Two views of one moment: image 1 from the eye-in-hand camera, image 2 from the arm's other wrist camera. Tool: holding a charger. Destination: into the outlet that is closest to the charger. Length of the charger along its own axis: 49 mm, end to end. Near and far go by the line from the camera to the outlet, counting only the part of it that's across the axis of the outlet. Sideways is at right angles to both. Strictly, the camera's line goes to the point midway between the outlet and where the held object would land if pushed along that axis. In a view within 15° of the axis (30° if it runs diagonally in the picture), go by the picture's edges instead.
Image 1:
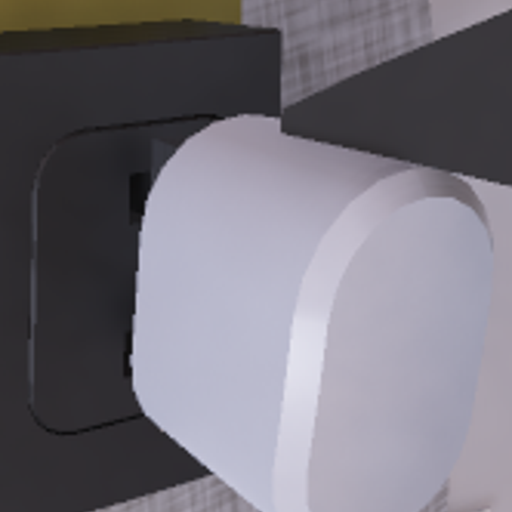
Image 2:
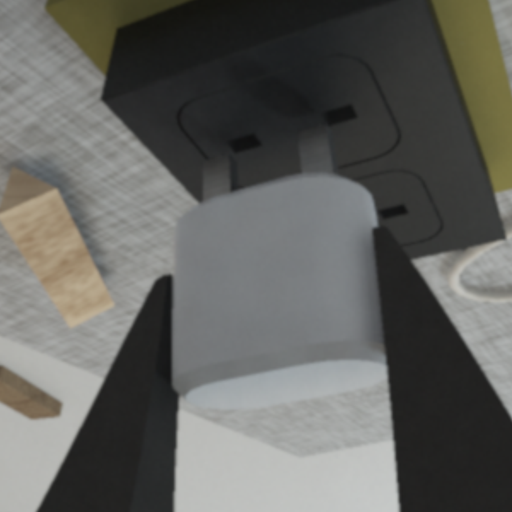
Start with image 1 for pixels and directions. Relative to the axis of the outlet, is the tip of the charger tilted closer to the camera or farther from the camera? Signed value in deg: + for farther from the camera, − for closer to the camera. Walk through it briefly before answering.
If it were straight, the charger would be seen about 39° from end-on
It's seen about 34° from end-on
Its back end leans 39 - 34 = 5° closer to the camera, so its tip points farther from the camera
Answer: 5
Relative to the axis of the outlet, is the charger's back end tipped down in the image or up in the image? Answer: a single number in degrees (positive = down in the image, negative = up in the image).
5
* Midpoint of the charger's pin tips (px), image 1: (158, 241)
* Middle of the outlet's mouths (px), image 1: (141, 276)
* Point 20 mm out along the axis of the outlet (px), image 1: (235, 318)
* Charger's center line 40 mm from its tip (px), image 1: (345, 346)
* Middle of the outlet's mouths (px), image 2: (290, 129)
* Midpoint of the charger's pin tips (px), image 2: (266, 145)
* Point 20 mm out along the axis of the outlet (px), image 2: (292, 208)
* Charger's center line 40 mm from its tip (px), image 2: (281, 331)
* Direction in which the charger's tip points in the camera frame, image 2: [-0.08, -0.82, 0.57]
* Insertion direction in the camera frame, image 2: [0.00, -0.76, 0.65]
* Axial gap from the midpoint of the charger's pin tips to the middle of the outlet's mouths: 2.9 mm
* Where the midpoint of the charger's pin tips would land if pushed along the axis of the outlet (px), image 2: (266, 135)
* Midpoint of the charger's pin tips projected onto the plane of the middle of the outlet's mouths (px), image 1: (146, 236)
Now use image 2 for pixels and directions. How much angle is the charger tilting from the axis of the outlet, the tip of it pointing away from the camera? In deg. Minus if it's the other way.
-6
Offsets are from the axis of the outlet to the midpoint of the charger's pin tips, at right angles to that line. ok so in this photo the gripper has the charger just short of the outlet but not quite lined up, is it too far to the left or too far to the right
too far to the left
